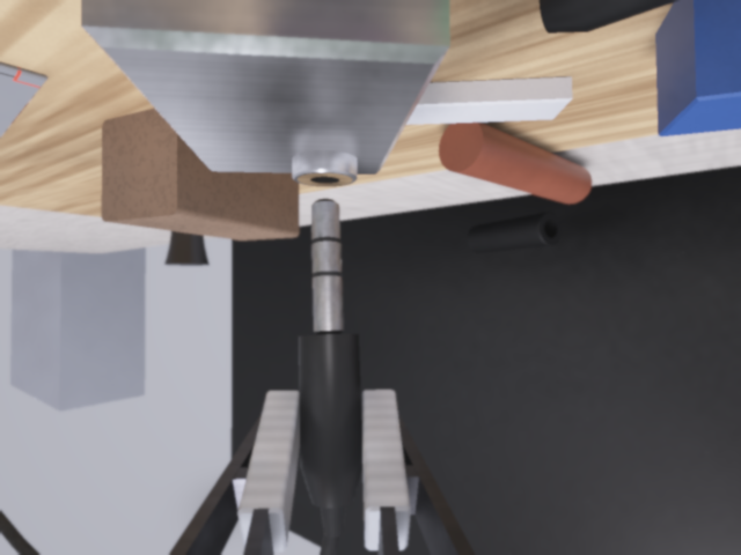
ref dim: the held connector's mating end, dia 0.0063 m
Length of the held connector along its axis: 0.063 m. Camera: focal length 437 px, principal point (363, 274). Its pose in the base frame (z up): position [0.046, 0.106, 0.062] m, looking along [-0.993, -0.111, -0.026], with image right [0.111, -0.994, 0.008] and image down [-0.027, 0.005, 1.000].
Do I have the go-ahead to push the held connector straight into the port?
Not yet. Tilt the held connector's tail end 8.9° further from the camera, pivoting on its leading end. Then guide it straight in.
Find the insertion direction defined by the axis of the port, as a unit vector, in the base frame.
[0.00, 0.00, -1.00]
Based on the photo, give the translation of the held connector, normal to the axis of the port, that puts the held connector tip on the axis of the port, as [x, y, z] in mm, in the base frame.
[0.0, 0.0, 0.0]
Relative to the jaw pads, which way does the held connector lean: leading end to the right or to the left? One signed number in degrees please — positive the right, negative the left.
-2.1
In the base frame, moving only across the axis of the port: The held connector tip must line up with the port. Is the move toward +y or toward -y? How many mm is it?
0.0 mm
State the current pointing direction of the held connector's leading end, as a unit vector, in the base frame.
[-0.16, 0.02, -0.99]
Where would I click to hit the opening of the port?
(325, 179)
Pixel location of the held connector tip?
(325, 201)
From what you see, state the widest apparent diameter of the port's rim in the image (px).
29 px
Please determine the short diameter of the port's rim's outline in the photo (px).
7 px
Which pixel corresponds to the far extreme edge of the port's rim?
(325, 183)
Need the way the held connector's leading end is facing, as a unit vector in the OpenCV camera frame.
[-0.04, -0.98, 0.18]
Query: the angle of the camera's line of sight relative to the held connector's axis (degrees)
70.1°
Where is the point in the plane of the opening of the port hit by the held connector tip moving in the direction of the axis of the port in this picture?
(325, 180)
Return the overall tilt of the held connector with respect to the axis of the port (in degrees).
9.0°
